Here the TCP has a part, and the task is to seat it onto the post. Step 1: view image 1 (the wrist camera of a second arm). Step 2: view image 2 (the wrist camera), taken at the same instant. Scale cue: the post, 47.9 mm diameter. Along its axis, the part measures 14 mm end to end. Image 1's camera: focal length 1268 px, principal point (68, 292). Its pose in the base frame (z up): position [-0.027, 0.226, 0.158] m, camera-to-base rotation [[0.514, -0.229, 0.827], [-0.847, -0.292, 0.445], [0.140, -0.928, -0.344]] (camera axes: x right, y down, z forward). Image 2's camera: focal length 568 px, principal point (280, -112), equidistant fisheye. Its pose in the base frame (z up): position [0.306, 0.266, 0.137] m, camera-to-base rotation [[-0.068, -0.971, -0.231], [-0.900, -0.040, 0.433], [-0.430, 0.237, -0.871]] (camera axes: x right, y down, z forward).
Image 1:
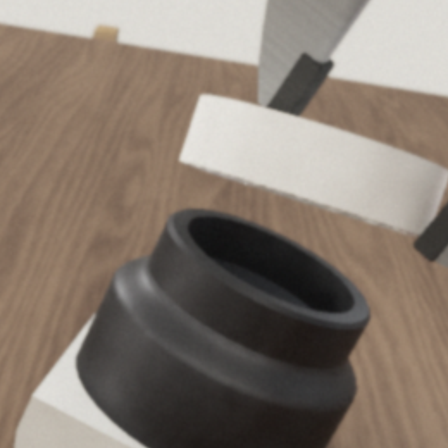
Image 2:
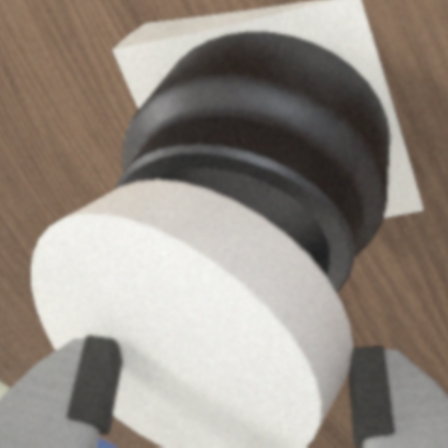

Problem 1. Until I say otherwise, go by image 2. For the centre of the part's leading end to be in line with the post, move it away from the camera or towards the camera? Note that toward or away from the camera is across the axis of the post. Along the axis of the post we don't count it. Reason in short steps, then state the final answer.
Image 2: leading end at (202, 312), post at (226, 246)
Image 1: leading end at (301, 200), post at (271, 262)
Let g be the gap along the axis, d the offset away from image 2's camera, and s the offset to the right in image 2
s ≈ 0.6 mm
In image 2 it looks 13.0 mm out along the axis: 0.75 g + 0.66 d = 13.0
In image 1 it looks 14.3 mm out along the axis: 0.95 g - 0.25 d - 0.17 s = 14.3
Solving: g = 15.7 mm, d = 1.9 mm
=> towards

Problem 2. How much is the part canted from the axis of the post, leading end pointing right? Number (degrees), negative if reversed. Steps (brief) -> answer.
Leading end at (202, 312)
10 mm back along its center line: (170, 344)
If it were straight, that would be at (184, 356)
The difference has a component of 17.5 px left
At about 6.37 px/mm, that's 17.5 / 6.37 = 2.7 mm
Its tail end leans asin(2.7 / 10) = 16° that way, so its leading end points right
=> 16

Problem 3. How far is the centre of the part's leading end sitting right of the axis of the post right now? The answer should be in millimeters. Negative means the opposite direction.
0.6

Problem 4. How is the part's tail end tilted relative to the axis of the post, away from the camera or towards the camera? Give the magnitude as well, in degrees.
towards, 8°

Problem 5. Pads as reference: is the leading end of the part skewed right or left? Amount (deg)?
right, 24°

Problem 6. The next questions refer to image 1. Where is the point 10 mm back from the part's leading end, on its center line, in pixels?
(316, 153)

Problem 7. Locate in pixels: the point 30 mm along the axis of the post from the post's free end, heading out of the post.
(336, 138)

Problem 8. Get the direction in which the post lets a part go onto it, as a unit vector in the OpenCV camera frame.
[-0.39, 0.84, 0.38]

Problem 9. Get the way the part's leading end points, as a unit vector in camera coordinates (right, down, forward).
[-0.30, 0.95, 0.11]

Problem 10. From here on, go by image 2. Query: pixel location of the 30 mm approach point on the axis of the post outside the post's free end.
(174, 370)

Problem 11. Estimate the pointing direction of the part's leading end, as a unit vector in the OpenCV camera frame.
[0.41, 0.04, 0.91]

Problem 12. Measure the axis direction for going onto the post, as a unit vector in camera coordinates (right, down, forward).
[0.19, -0.17, 0.97]

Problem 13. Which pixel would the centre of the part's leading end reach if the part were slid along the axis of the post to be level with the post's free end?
(227, 253)

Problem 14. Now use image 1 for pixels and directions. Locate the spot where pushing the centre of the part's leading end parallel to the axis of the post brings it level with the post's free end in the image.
(267, 263)
